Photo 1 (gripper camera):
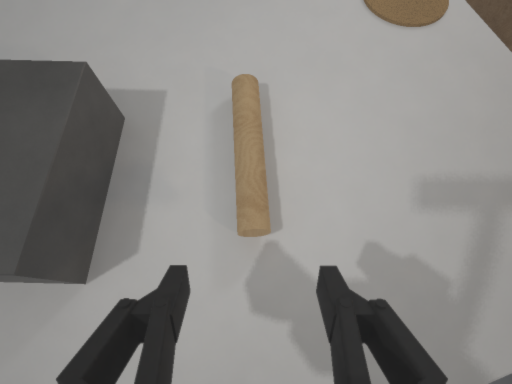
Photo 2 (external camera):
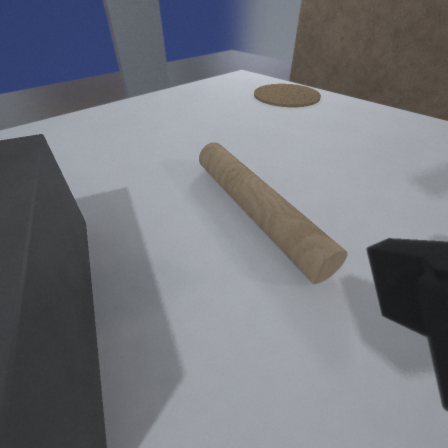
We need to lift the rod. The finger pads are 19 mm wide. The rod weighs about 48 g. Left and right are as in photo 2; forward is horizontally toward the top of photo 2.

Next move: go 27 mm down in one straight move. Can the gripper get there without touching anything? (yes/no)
yes
